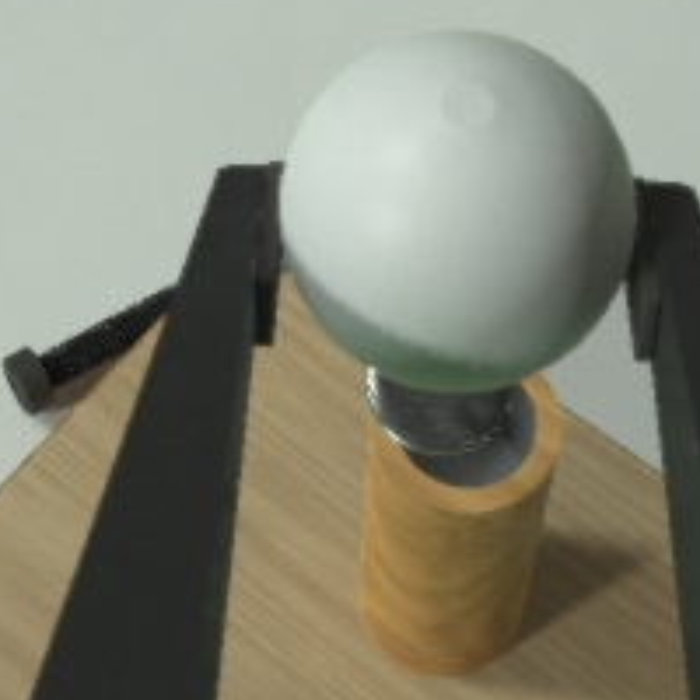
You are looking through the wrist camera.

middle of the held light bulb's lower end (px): (438, 389)
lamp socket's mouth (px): (466, 420)
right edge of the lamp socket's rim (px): (536, 431)
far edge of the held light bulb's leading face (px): (447, 326)
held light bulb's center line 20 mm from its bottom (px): (450, 279)
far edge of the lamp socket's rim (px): (474, 357)
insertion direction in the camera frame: [-0.06, 0.68, 0.73]
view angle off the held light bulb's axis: 27°
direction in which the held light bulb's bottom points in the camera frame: [-0.05, 0.67, 0.74]
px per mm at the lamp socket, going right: 9.6
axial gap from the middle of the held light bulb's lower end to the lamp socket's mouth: 20.9 mm
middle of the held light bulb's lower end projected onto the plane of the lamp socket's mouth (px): (426, 489)

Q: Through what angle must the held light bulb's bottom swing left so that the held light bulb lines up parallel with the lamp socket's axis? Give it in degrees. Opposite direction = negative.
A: 0

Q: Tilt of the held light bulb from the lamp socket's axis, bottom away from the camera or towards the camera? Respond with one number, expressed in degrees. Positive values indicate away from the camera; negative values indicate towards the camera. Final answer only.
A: 1

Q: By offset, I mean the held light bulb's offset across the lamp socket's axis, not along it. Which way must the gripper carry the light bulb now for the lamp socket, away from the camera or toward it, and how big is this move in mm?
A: Away from the camera, 8.1 mm.

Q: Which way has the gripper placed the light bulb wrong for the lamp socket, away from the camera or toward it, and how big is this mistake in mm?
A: Toward the camera, 8.1 mm.
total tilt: 1°
